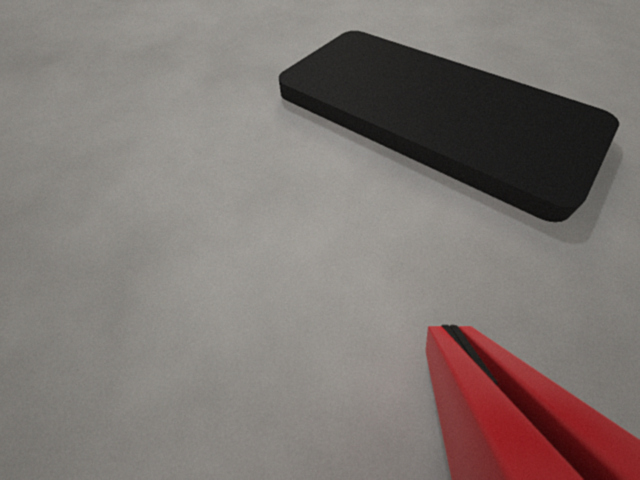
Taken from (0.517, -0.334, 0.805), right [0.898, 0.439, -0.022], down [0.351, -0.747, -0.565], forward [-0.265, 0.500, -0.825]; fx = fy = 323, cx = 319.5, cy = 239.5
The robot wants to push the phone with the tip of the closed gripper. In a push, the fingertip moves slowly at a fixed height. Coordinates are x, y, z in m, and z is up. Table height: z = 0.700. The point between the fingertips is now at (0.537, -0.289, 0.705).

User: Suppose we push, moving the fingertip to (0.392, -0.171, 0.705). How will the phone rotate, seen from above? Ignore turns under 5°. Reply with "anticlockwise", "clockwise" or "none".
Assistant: none

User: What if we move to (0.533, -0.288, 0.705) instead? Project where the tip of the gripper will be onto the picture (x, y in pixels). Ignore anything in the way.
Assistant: (436, 330)
